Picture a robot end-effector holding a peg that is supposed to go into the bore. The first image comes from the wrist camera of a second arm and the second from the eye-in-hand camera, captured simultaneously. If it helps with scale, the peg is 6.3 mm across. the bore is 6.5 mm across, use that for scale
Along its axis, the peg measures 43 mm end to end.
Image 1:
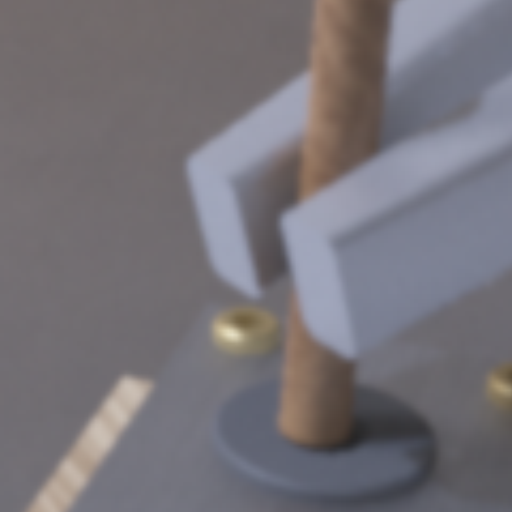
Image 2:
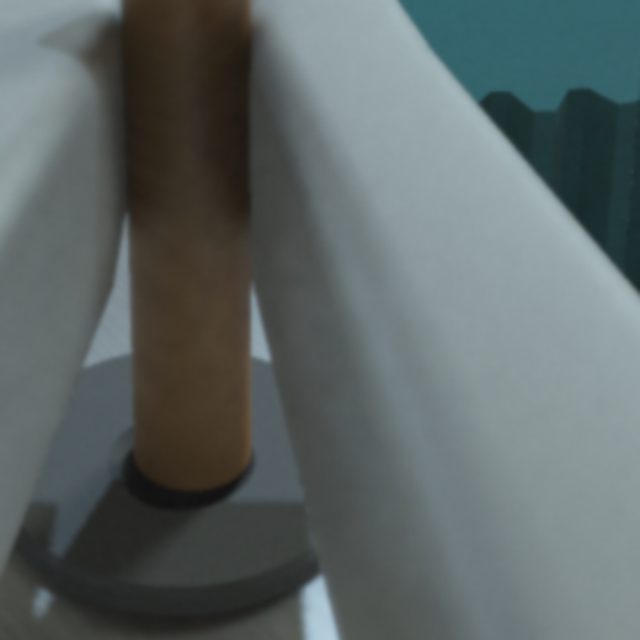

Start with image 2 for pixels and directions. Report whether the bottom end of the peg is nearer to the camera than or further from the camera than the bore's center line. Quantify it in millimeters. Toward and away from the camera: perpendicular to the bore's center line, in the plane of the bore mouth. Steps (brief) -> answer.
Image 2: tip at [192, 450], bore at [181, 460]
Image 1: tip at [314, 427], bore at [324, 430]
Let g be the gap along the axis, d the offset away from image 2's camera, and s the offset to the right in image 2
s ≈ 0.6 mm
In image 2 it looks 0.5 mm out along the axis: 0.75 g + 0.66 d = 0.5
In image 1 it looks 0.2 mm out along the axis: 0.86 g - 0.36 d + 0.36 s = 0.2
Solving: g = 0.2 mm, d = 0.5 mm
Answer: 0.5 mm further

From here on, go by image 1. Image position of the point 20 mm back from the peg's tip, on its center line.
[334, 227]

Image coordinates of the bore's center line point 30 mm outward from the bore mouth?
[354, 123]

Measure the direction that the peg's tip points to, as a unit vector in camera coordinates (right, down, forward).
[0.01, 0.89, 0.45]

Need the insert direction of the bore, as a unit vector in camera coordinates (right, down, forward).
[0.01, 0.89, 0.45]

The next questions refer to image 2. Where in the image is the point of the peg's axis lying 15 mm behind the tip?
[189, 223]

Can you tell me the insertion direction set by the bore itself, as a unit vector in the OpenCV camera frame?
[0.00, 0.83, 0.55]

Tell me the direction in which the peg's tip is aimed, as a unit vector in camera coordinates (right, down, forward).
[0.00, 0.83, 0.55]

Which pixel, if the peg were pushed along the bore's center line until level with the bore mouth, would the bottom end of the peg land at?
[192, 453]

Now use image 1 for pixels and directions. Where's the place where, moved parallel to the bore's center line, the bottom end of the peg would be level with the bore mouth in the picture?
[314, 428]

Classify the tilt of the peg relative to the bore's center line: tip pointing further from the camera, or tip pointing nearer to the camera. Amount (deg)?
0°
